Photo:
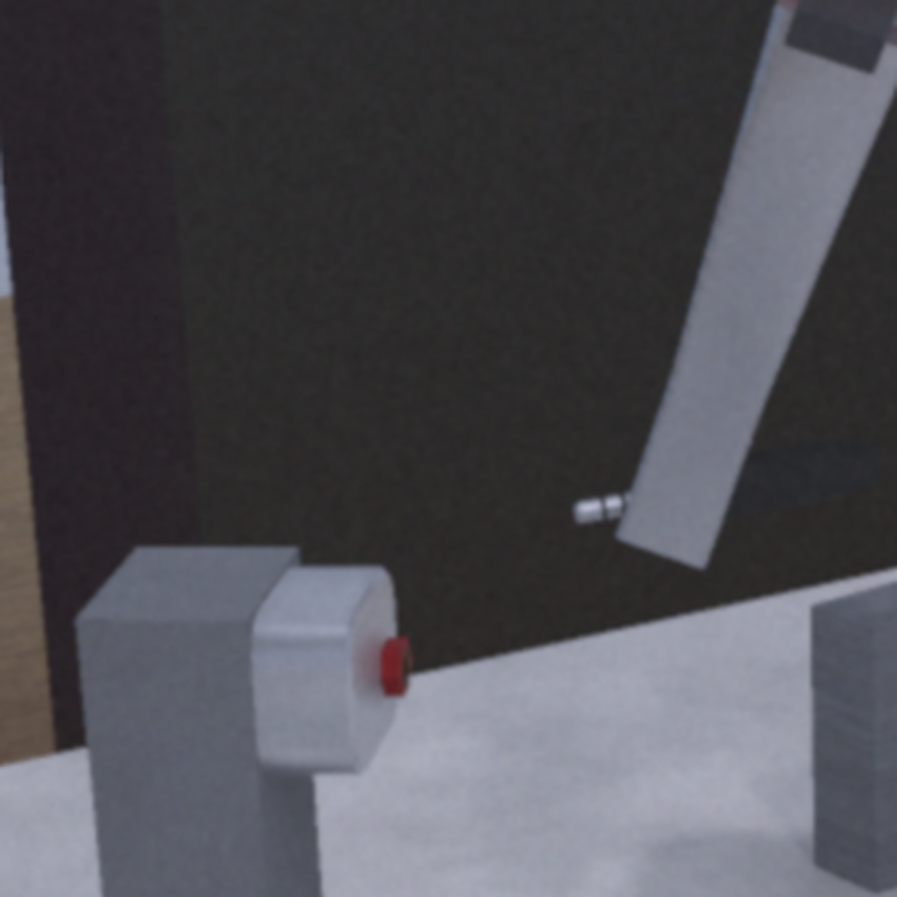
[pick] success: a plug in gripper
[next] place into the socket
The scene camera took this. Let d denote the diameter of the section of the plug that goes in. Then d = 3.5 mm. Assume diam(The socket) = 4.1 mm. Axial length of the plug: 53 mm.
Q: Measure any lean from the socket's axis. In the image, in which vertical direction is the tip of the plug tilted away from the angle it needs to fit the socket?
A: Down

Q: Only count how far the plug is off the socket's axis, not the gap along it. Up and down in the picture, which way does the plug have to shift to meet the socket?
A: Down

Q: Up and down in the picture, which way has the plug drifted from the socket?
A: Up

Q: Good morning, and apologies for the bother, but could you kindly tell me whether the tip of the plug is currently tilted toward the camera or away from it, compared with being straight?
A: Toward

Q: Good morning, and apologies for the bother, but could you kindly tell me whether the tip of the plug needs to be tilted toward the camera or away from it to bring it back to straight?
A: Away

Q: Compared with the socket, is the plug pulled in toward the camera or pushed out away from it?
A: Pushed out
